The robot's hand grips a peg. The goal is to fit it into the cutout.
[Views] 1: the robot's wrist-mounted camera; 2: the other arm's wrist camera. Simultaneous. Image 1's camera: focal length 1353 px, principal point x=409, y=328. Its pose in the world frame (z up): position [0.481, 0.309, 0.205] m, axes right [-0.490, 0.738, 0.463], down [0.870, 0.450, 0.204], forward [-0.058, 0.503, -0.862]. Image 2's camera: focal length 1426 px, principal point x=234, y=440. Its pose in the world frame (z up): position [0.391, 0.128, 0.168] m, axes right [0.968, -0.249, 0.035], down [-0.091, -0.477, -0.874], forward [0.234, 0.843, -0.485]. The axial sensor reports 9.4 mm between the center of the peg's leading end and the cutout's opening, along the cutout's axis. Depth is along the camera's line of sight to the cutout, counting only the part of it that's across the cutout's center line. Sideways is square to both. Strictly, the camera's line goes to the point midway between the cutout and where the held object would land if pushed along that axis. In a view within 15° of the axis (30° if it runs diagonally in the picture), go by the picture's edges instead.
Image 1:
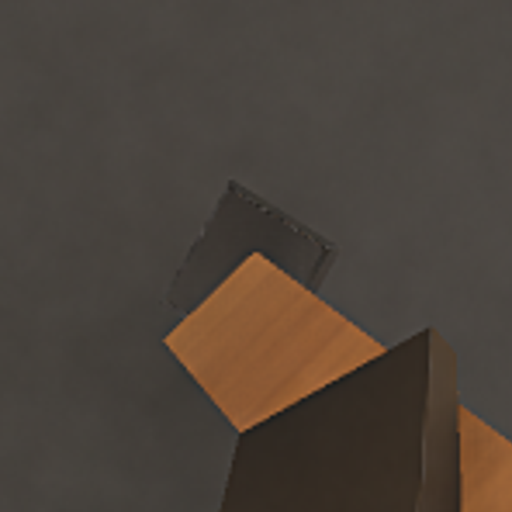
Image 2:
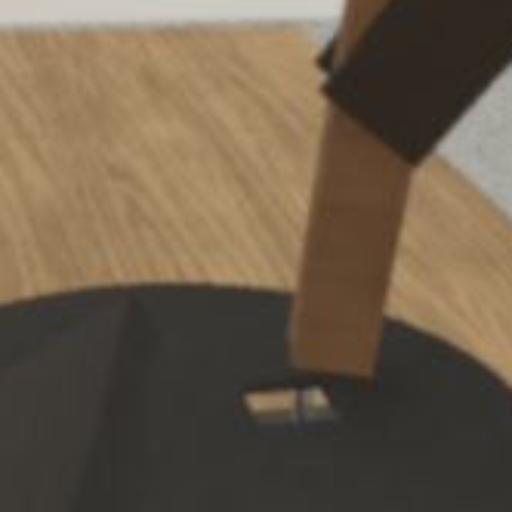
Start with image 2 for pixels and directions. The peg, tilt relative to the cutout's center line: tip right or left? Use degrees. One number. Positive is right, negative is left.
-6
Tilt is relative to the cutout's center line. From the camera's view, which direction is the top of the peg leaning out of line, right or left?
Right
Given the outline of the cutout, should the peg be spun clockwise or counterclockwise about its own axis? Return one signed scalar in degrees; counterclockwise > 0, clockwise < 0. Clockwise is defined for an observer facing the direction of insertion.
15
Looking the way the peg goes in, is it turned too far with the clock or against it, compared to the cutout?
With it
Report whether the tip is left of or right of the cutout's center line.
right
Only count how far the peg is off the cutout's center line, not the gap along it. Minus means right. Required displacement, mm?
7.2 mm
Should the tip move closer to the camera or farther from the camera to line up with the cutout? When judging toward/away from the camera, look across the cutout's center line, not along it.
closer
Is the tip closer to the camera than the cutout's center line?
no
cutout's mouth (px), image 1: x=252, y=275
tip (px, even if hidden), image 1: x=250, y=336
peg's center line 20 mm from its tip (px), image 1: x=297, y=381
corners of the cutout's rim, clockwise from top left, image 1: x=233, y=188, x=333, y=251, x=271, y=359, x=167, y=302
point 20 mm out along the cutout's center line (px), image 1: x=309, y=302
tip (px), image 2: x=328, y=355
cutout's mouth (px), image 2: x=291, y=398
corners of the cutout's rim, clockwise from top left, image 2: x=240, y=382, x=319, y=376, x=345, y=414, x=262, y=422
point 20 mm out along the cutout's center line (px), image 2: x=297, y=311
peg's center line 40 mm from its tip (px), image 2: x=362, y=173
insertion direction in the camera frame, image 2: [-0.03, 0.87, 0.48]
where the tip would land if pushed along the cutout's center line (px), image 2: x=325, y=395
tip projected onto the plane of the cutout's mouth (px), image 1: x=226, y=322
